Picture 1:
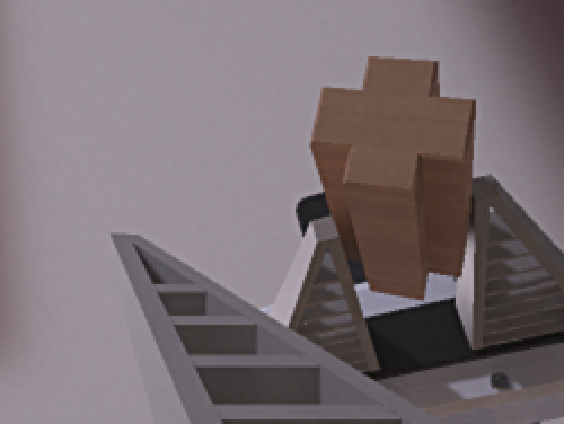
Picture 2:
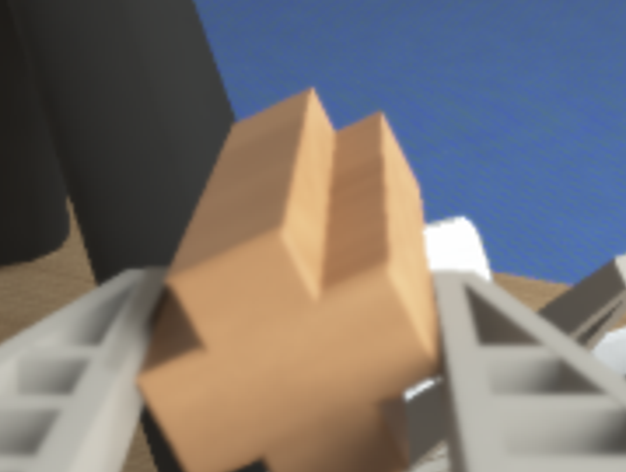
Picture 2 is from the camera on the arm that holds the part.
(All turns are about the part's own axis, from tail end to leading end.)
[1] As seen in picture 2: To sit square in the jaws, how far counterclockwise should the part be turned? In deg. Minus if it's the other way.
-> -26
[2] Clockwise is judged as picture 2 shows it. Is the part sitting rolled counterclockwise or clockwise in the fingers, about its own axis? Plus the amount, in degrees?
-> 26 deg counterclockwise
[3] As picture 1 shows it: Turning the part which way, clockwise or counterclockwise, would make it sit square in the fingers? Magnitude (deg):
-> 26 deg counterclockwise
